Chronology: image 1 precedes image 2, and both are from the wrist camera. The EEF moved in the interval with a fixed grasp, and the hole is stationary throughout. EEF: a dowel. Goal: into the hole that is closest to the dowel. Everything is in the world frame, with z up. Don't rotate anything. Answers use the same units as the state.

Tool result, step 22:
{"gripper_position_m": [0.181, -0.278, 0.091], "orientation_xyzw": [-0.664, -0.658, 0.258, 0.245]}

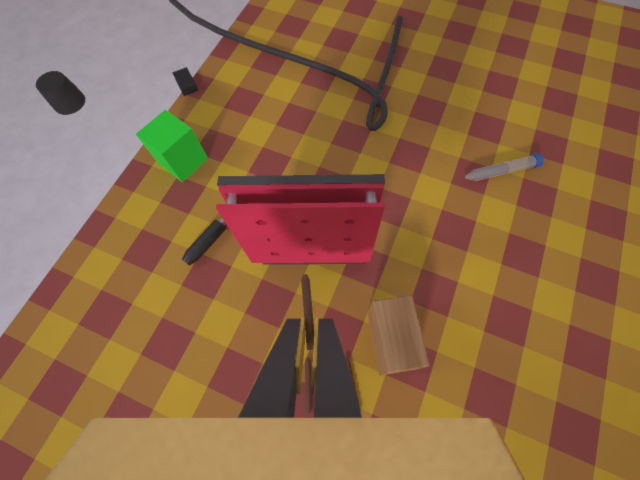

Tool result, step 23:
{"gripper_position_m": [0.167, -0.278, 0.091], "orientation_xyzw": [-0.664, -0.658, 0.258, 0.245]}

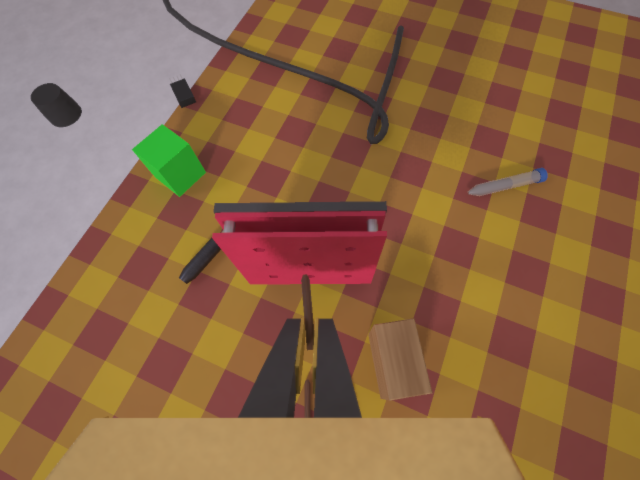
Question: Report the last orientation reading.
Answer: [-0.664, -0.658, 0.258, 0.245]

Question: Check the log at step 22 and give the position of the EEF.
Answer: [0.181, -0.278, 0.091]
